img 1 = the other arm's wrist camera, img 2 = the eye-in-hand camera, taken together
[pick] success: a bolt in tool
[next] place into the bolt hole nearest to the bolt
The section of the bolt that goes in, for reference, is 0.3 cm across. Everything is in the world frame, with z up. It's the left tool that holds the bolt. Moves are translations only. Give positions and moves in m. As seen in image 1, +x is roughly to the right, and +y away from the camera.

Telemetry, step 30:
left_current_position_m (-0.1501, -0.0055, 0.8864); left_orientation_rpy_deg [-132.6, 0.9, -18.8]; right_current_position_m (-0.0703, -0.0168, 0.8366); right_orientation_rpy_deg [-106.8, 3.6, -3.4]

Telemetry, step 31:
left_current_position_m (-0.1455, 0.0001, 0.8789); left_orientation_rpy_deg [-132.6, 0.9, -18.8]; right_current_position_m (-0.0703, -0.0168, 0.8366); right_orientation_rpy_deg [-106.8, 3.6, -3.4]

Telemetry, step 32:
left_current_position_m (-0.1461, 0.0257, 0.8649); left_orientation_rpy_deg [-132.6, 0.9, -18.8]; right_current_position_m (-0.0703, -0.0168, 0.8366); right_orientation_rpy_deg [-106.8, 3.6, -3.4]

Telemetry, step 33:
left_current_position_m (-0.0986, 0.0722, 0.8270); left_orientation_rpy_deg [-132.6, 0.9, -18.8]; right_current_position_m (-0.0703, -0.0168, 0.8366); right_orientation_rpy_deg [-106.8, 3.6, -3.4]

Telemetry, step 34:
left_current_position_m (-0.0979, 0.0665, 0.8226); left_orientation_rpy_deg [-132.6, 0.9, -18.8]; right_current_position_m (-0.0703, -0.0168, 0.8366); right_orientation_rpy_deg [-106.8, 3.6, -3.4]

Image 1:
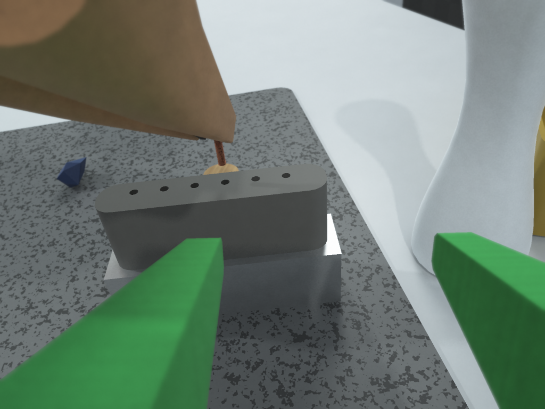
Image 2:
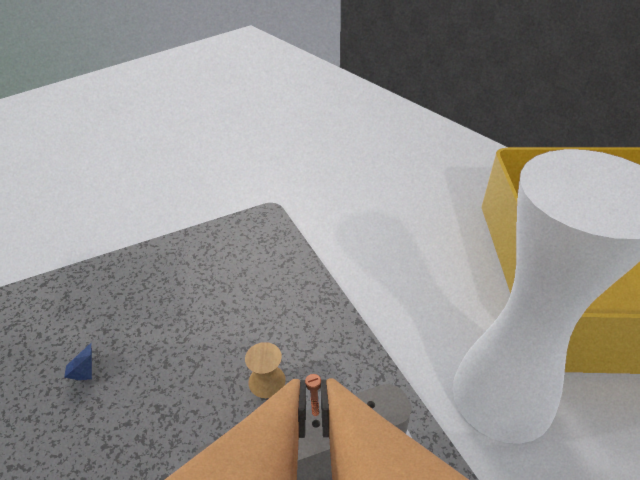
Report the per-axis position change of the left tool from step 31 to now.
(0.0476, 0.0664, -0.0563)
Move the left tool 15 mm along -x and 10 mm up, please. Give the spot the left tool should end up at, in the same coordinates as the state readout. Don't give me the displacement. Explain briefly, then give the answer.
Now at (-0.0979, 0.0665, 0.8226)
Move by (-0.0150, 0.0000, 0.0100)
x: -0.0979 - 0.0150 = -0.1129
y: 0.0665 + 0.0000 = 0.0665
z: 0.8226 + 0.0100 = 0.8326
Answer: (-0.1129, 0.0665, 0.8326)
